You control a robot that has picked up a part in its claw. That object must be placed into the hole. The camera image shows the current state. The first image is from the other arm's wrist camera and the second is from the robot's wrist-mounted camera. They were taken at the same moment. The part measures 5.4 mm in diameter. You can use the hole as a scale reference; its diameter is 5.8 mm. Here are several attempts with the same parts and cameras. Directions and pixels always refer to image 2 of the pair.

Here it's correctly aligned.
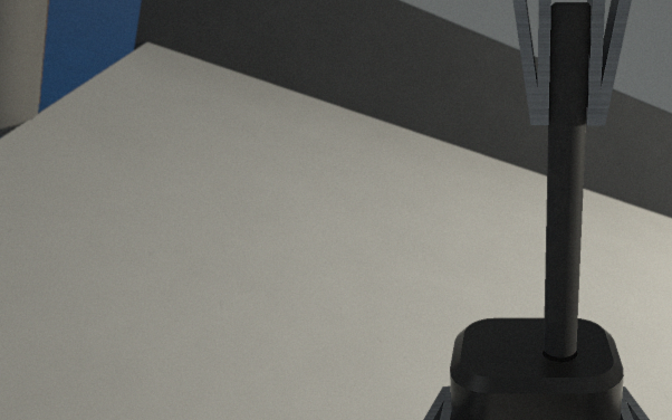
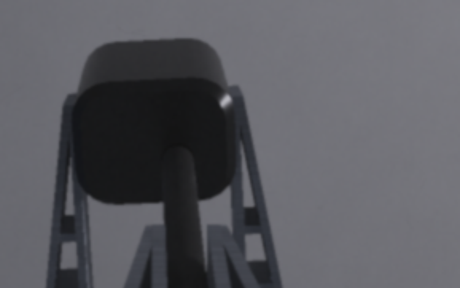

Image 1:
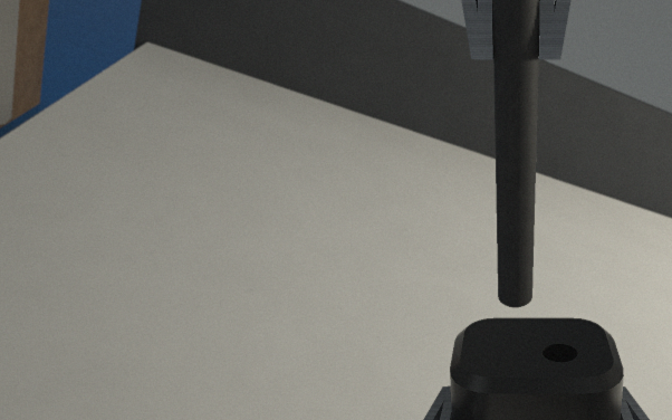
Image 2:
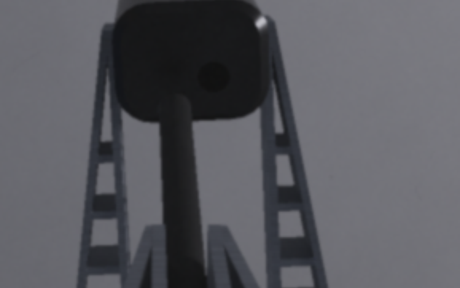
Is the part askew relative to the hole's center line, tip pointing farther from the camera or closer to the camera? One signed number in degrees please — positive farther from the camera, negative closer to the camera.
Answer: -16
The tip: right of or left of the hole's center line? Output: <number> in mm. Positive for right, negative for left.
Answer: -7.5
